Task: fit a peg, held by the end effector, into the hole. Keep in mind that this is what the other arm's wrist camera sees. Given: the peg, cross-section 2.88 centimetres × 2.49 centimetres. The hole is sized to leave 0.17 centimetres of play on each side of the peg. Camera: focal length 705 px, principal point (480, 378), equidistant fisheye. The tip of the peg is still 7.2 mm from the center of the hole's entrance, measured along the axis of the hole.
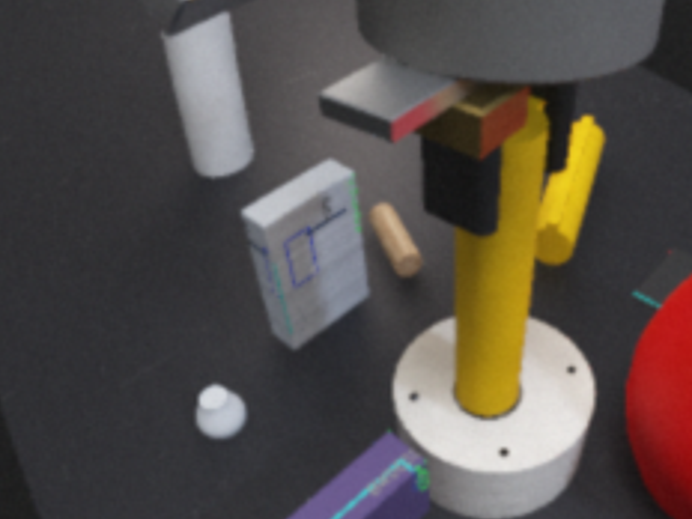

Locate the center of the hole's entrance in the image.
(487, 391)
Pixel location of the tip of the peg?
(486, 389)
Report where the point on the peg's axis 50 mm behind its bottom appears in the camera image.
(491, 297)
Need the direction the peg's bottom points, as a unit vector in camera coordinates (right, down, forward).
[-0.03, 0.62, 0.79]
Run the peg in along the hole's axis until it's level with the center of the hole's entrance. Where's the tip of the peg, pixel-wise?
(486, 400)
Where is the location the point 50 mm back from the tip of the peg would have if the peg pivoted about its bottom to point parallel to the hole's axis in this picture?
(491, 297)
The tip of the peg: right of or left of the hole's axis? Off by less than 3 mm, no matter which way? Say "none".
none
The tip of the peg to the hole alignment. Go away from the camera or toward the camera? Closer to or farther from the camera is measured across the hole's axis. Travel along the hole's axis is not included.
away
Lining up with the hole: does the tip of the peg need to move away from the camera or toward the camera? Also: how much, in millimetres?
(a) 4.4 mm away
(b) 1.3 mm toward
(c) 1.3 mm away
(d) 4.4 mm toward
a
